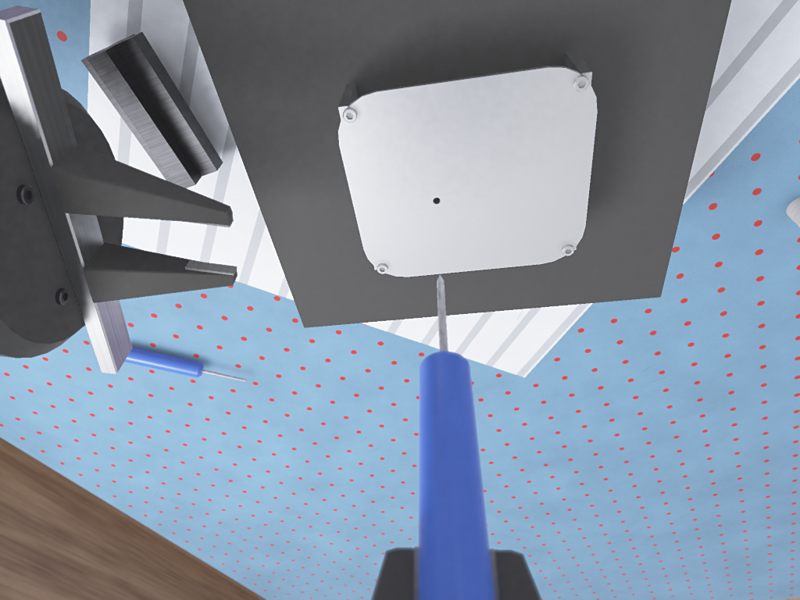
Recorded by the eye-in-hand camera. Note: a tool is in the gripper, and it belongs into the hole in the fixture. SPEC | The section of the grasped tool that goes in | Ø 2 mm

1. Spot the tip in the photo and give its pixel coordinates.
[440, 275]

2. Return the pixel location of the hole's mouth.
[436, 200]

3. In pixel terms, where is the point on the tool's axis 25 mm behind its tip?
[443, 337]

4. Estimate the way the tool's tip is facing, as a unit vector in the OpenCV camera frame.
[0.03, -0.61, 0.79]

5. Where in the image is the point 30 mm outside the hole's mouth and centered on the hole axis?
[438, 251]

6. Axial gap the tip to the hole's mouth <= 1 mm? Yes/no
no

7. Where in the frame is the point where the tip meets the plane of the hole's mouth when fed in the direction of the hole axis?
[436, 195]

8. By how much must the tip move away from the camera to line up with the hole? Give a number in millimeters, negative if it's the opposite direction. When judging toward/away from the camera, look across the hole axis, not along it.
2.1

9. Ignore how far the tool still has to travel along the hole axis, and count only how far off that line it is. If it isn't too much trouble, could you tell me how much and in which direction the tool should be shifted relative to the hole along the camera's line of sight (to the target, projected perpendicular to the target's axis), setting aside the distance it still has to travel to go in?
2.1 mm away from the camera

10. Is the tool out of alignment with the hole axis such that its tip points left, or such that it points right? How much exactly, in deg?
0 degrees

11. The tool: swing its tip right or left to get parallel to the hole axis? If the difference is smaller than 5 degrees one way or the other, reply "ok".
ok

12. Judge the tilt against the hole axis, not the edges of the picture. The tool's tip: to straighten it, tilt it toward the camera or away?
Toward, by 3°.

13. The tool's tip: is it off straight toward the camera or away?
Away, by 3°.
